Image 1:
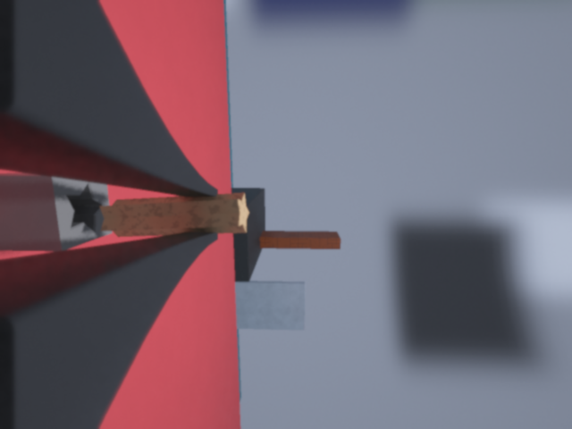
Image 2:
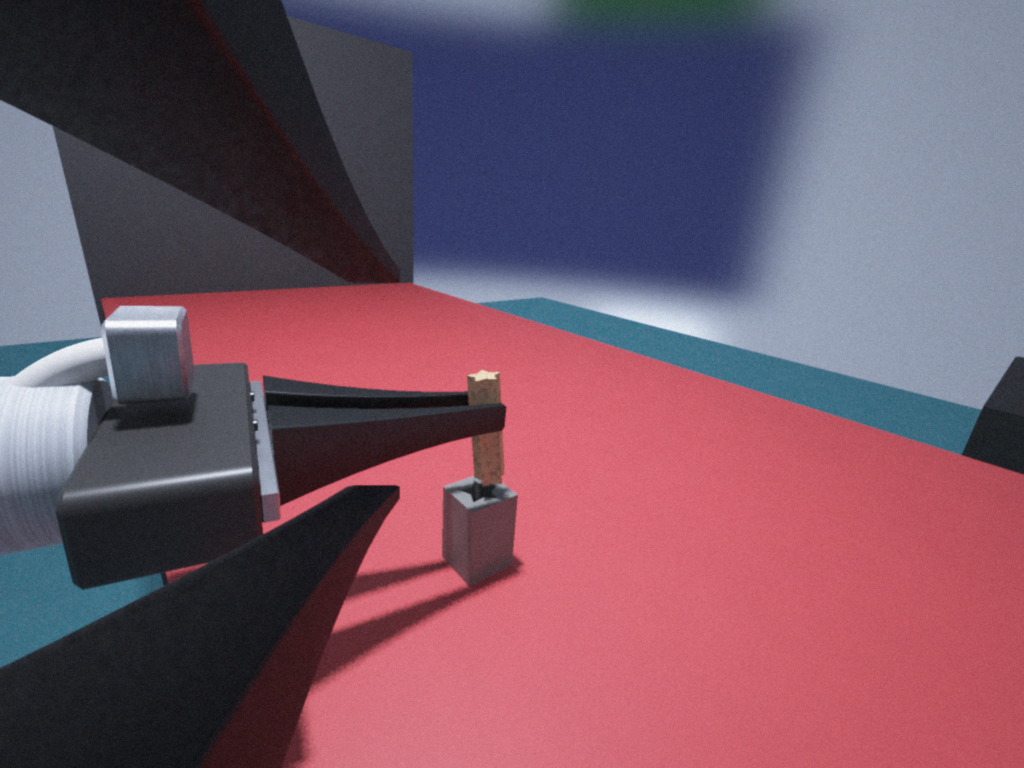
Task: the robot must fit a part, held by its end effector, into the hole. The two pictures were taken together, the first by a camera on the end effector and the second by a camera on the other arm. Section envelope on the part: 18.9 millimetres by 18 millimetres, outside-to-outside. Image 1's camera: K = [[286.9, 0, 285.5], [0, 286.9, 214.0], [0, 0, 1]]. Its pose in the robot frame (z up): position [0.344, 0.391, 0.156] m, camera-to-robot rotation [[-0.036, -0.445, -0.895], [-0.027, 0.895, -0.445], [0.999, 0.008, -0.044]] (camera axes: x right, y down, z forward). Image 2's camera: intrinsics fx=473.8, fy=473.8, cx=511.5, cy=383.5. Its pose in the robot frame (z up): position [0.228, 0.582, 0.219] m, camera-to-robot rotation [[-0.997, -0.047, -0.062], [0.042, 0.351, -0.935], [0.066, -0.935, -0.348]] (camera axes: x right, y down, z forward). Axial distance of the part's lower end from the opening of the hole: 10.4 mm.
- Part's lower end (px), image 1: [112, 218]
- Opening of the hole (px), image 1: [86, 208]
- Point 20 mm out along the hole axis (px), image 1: [126, 208]
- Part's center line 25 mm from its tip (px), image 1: [160, 216]
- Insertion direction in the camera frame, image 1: [-1.00, -0.01, 0.04]
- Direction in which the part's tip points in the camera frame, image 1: [-0.99, 0.04, 0.13]
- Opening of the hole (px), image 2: [480, 490]
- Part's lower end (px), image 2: [490, 478]
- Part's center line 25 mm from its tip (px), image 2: [488, 441]
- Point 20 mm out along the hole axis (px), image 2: [481, 462]
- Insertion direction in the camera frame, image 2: [-0.07, 0.94, 0.35]
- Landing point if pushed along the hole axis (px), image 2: [489, 493]
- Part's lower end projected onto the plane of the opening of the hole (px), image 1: [92, 218]

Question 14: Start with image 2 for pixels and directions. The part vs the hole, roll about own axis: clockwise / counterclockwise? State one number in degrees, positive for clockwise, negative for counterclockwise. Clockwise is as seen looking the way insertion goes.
10

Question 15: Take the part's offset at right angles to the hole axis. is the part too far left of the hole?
no

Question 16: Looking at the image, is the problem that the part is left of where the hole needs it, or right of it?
It's right of it.

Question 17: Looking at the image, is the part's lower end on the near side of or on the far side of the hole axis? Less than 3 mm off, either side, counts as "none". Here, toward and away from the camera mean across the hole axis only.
none

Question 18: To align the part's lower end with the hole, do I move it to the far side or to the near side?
Far side

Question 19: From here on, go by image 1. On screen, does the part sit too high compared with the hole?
No

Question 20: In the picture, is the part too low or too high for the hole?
It's too low in the picture.

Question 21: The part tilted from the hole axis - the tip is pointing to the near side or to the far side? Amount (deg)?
5 degrees to the far side
